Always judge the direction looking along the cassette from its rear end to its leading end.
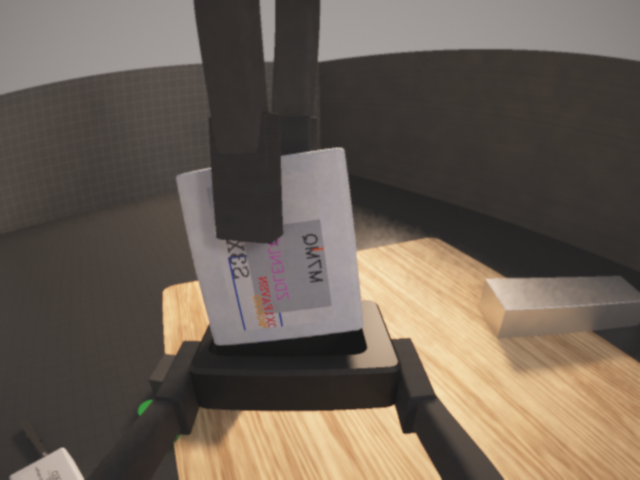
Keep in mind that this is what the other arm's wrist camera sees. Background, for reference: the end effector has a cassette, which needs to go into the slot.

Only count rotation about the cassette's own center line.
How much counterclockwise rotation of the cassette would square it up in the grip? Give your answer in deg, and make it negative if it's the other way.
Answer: -18

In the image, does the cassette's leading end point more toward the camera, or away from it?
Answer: Away
